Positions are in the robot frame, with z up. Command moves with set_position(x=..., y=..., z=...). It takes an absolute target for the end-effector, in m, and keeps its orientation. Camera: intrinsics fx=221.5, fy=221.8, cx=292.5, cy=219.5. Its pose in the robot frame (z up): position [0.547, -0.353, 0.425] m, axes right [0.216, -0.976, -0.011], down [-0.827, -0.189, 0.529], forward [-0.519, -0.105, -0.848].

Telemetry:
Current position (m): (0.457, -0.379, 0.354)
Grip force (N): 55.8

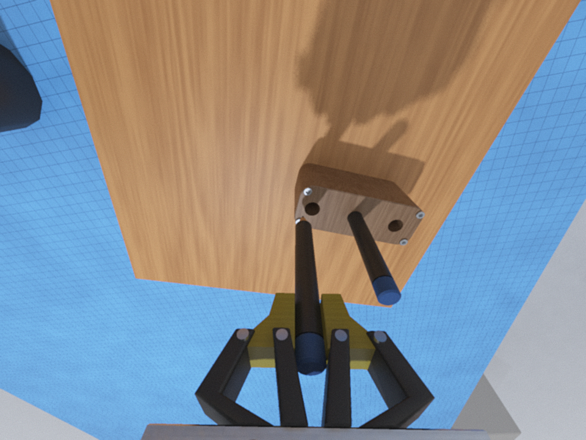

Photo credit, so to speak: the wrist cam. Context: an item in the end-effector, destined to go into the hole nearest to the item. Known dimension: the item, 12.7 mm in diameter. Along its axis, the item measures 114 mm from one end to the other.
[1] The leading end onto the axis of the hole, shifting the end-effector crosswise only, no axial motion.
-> set_position(x=0.462, y=-0.386, z=0.354)
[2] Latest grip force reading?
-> 55.8 N
